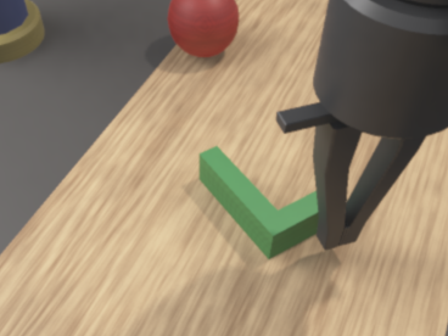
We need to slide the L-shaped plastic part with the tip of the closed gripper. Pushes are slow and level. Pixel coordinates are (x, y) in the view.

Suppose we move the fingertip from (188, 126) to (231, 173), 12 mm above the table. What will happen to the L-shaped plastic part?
It slides along with almost no turn.
